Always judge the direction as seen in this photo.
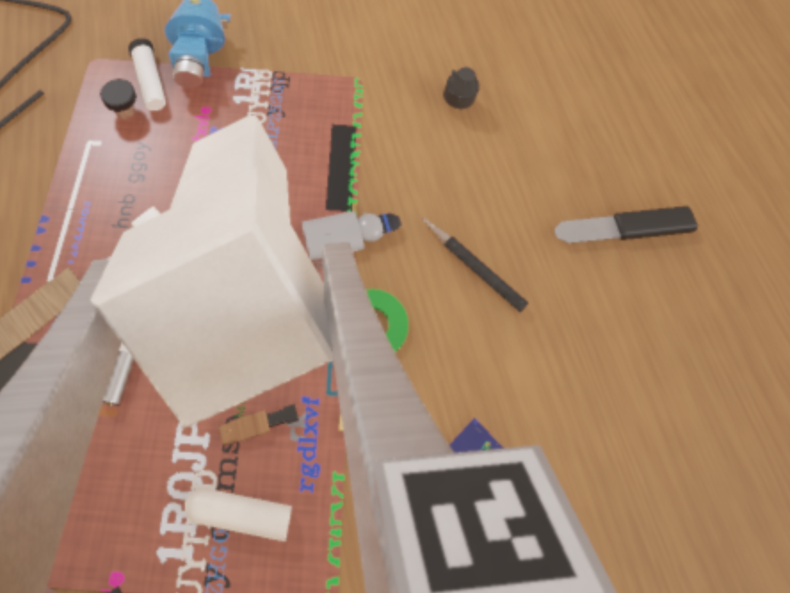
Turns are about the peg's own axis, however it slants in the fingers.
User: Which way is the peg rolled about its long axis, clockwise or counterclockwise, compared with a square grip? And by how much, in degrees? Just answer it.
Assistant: 23.8° counterclockwise
